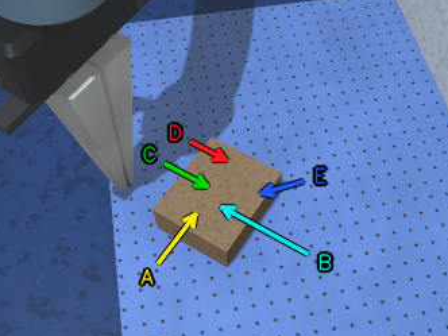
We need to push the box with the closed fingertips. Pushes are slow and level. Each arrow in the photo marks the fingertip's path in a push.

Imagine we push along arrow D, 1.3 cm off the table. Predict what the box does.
It slides, and turns clockwise by about 15° (seen from above).

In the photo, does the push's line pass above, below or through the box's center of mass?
Above it

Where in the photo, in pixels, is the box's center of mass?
[219, 200]

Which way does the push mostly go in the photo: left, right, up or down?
right

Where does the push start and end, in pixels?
From [191, 142] to [225, 159]
